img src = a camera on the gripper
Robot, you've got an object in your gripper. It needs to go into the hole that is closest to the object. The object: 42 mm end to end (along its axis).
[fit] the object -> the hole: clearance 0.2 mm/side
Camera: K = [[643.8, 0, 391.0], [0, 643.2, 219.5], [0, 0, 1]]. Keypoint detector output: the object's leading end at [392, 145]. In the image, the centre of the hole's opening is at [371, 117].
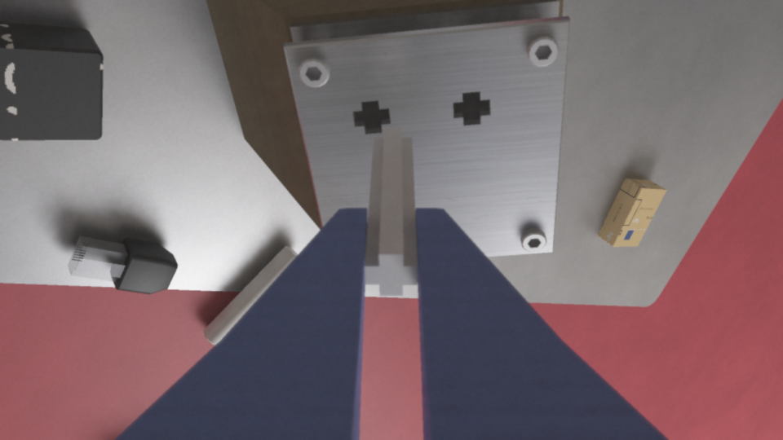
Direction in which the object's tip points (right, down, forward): [0.01, -0.56, 0.83]
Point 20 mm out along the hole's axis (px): [369, 167]
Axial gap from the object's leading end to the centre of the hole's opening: 14.4 mm
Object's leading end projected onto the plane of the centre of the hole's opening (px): [392, 110]
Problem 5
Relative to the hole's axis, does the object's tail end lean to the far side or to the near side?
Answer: Near side
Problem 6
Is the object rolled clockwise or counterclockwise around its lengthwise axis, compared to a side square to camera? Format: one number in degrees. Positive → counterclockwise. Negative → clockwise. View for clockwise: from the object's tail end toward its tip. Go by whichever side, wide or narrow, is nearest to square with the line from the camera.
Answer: +0.6
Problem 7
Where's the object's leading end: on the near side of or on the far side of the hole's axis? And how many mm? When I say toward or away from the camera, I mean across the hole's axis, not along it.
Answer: Near side, 1.9 mm
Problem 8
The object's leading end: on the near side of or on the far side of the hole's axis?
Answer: Near side
